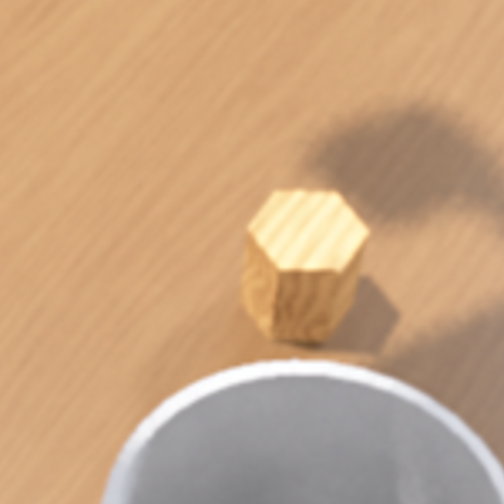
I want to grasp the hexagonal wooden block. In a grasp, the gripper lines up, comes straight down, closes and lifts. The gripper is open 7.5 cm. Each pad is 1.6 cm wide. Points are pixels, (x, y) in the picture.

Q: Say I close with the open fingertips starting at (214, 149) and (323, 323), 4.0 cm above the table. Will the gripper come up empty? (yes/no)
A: yes
